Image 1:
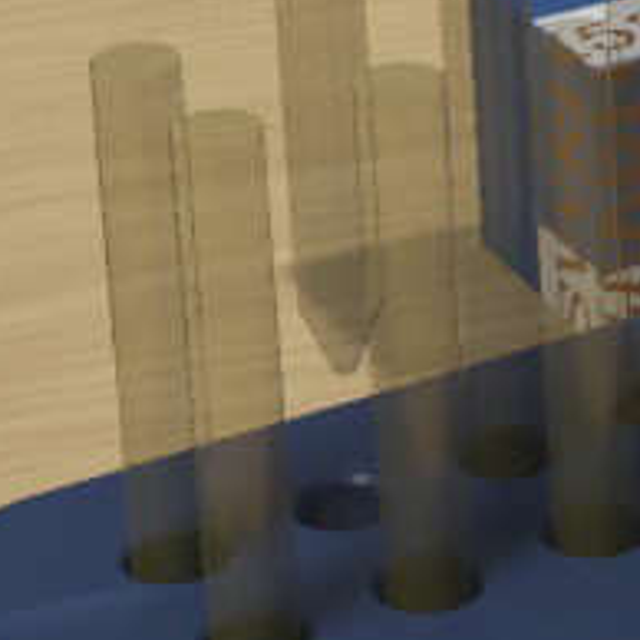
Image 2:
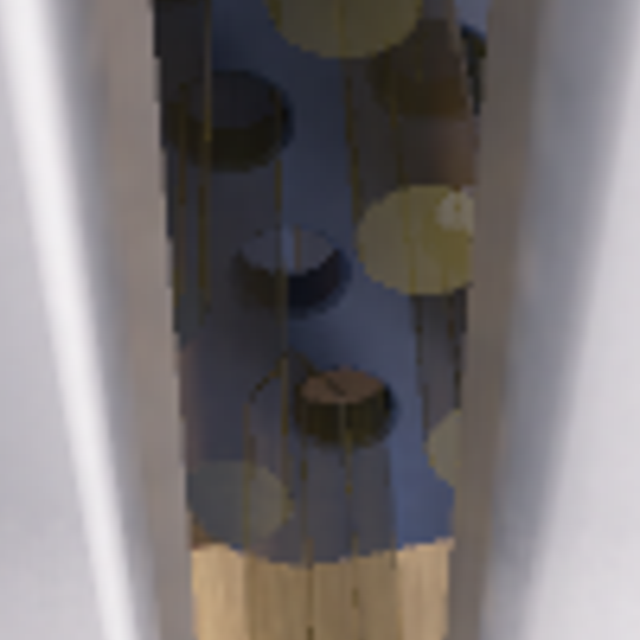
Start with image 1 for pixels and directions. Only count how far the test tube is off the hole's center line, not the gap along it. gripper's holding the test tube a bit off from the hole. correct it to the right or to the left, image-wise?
to the left

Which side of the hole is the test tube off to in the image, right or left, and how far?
Right, 0.8 mm
